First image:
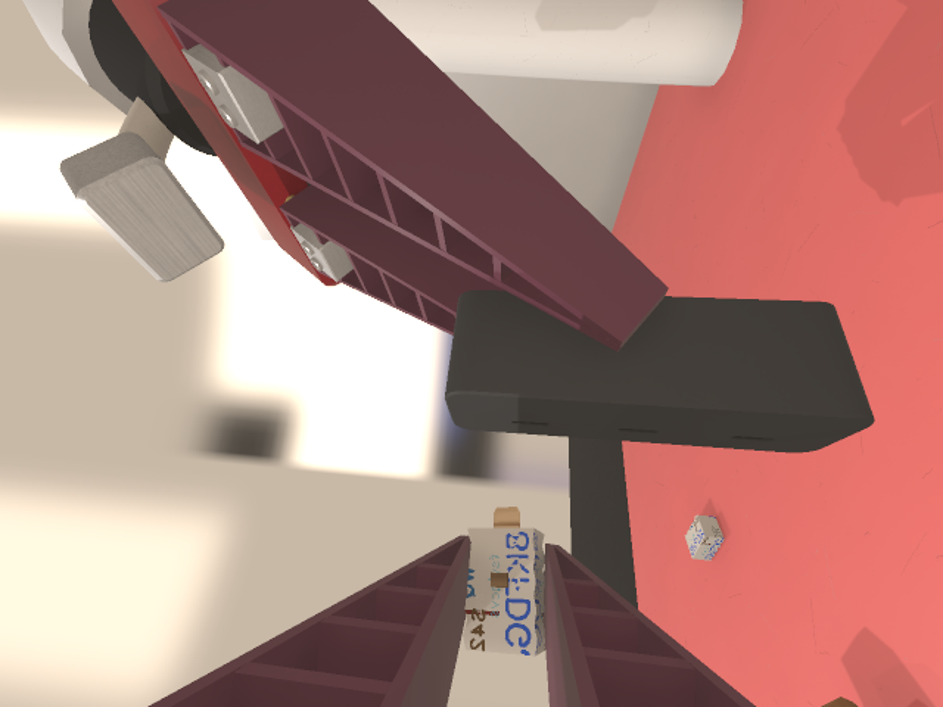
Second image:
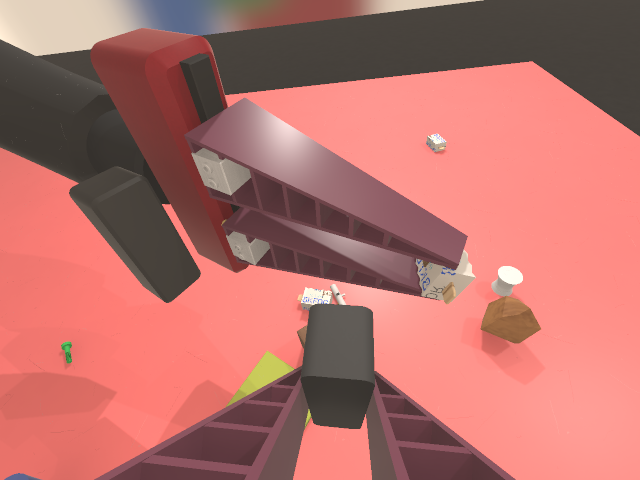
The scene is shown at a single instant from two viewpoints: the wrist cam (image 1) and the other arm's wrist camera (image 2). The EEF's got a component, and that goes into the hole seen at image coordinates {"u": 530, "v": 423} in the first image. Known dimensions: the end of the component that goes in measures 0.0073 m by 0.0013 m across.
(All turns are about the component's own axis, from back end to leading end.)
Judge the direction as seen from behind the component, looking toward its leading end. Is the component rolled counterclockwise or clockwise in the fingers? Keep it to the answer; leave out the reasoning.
counterclockwise
